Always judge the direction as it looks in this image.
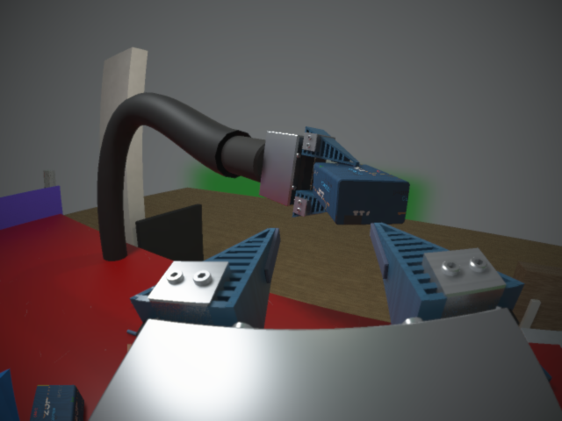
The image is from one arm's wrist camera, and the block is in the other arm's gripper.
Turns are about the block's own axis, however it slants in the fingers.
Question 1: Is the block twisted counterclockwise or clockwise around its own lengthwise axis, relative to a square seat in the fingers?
Counterclockwise
